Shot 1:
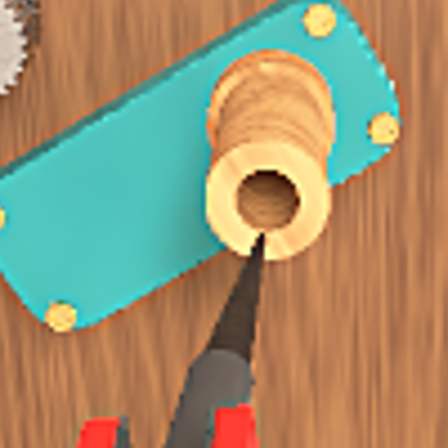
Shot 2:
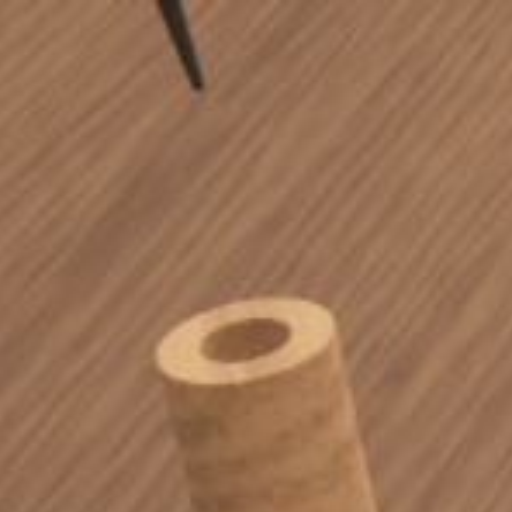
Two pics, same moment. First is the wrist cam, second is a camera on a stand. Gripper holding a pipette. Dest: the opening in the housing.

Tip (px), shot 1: [261, 237]
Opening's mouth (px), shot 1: [267, 200]
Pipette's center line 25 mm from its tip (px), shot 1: [242, 303]
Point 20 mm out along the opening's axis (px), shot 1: [265, 237]
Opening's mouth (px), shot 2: [245, 340]
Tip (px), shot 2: [199, 88]
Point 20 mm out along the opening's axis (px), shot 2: [208, 184]
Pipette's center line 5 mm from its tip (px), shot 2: [185, 49]
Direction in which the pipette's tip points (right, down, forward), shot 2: [0.23, 0.79, 0.57]
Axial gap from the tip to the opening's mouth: 30.3 mm
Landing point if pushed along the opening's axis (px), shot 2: [254, 326]
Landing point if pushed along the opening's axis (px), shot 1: [264, 181]

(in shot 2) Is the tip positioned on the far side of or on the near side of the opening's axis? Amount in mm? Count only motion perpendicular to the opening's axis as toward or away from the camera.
3.1 mm to the far side

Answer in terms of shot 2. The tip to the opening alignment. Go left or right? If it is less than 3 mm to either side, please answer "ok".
ok

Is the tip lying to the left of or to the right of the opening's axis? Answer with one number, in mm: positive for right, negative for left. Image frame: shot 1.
-0.6

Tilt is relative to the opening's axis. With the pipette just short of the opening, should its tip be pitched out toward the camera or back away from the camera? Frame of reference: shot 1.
Back away from the camera

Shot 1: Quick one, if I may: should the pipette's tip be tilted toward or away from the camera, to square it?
Away
